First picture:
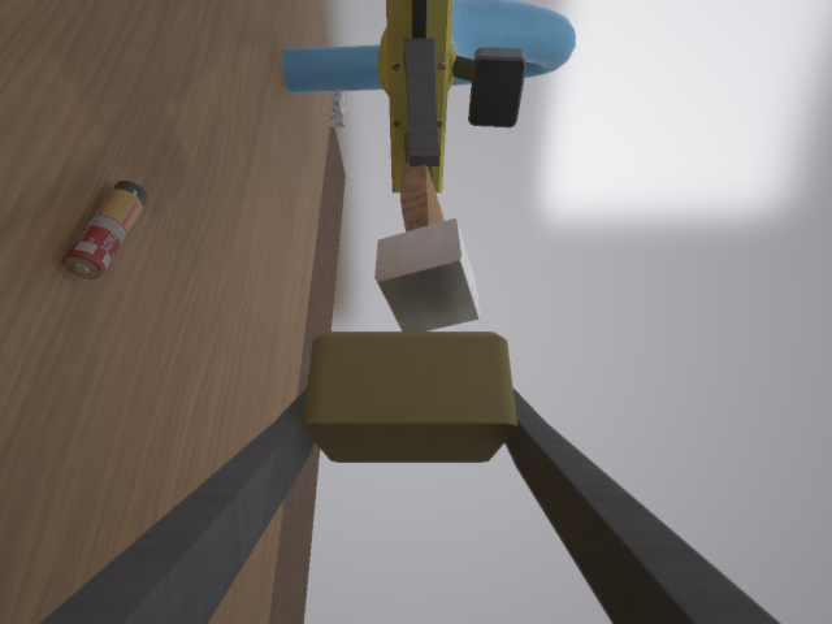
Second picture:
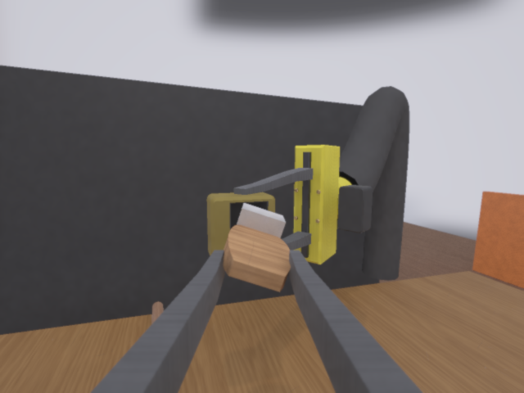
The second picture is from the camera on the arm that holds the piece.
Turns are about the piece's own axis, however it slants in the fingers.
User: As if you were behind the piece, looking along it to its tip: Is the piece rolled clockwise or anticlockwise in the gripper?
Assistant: Clockwise
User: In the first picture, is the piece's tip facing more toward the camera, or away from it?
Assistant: Toward
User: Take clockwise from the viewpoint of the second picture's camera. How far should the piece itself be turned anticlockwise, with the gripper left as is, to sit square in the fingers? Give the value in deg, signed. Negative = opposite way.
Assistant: 18
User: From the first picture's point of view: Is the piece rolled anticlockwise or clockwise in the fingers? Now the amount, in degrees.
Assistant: Anticlockwise, 18 degrees
